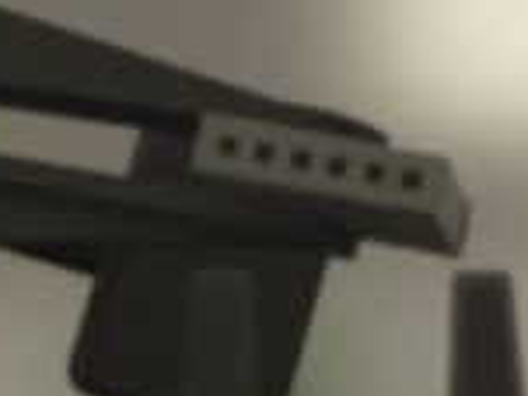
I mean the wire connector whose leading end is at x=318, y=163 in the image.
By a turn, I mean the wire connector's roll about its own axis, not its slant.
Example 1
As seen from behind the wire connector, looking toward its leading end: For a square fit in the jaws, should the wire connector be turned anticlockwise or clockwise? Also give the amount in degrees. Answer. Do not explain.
anticlockwise, 4.2°
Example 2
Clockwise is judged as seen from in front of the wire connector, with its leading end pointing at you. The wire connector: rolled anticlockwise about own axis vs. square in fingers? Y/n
yes
